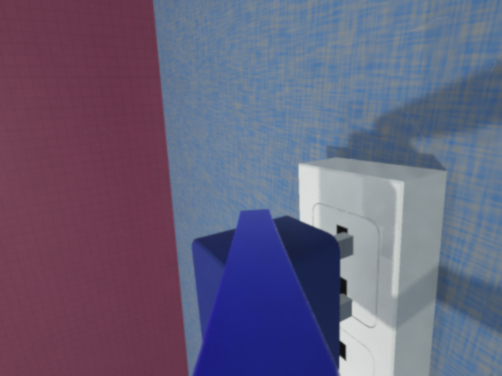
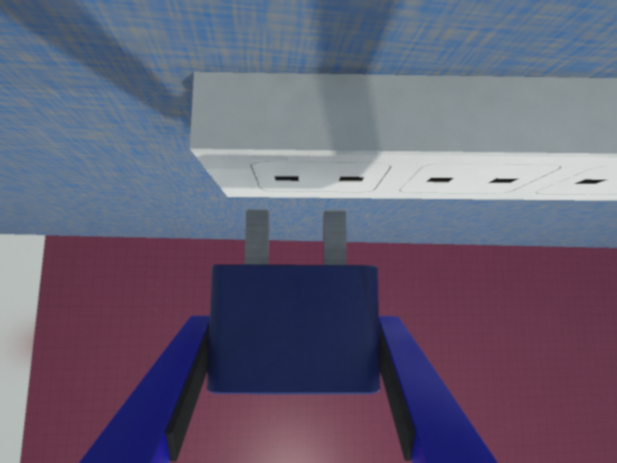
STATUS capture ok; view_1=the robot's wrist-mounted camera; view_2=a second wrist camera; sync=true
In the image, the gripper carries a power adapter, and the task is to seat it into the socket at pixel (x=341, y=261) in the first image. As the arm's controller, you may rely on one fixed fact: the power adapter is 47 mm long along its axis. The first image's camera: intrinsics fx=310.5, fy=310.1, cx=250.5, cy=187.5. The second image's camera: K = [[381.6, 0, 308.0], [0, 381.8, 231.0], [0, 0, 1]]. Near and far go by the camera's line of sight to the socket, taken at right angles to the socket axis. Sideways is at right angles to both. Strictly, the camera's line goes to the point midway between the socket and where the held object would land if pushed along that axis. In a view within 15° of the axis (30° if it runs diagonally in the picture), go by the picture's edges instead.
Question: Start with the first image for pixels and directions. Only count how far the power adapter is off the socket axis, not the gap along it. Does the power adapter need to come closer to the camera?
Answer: No.
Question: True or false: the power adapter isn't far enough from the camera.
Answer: True
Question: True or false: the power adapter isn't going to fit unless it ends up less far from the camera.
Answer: False
